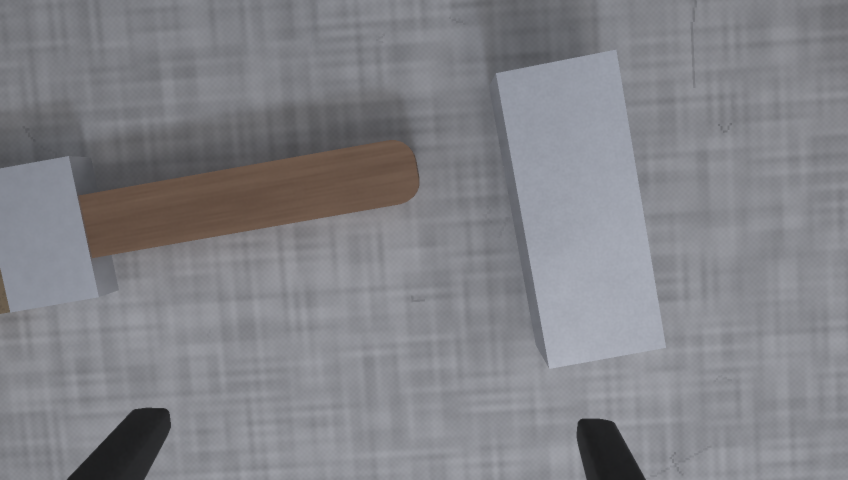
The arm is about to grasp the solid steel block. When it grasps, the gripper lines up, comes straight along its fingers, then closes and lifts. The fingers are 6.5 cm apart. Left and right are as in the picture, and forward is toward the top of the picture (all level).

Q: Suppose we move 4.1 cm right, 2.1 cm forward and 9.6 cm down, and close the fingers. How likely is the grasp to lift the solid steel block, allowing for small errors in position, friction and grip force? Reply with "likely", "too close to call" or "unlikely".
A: likely

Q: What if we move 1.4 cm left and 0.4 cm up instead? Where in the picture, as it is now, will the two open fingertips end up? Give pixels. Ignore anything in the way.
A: [70, 428] and [490, 438]
